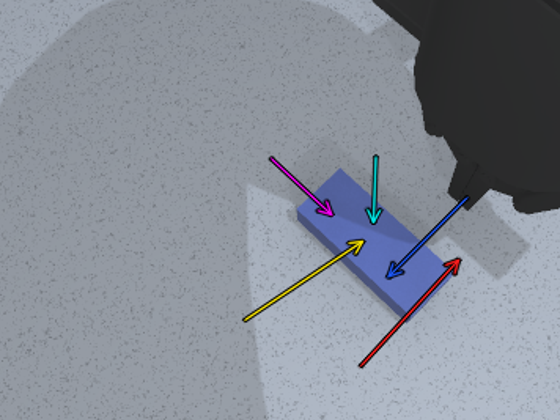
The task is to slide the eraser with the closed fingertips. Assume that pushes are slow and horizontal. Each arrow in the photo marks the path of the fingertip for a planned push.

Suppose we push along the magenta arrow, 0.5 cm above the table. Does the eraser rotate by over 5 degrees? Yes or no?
No
